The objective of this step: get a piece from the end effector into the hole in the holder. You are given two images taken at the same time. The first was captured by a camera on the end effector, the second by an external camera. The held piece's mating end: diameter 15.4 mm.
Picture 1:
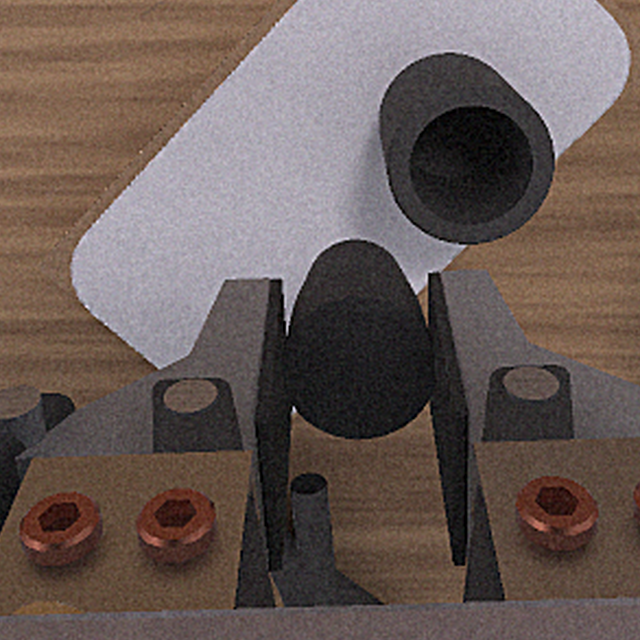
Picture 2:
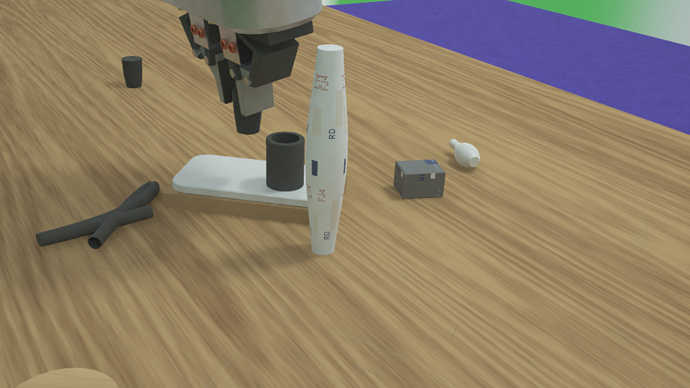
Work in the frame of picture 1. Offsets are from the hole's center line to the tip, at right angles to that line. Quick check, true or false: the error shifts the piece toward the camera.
False
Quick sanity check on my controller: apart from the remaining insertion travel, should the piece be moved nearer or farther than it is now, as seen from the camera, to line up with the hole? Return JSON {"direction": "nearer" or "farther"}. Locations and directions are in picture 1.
{"direction": "nearer"}
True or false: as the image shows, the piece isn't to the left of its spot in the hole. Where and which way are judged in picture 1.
False
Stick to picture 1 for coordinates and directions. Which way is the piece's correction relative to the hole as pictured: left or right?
Right
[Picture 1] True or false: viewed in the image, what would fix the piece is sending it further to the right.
True
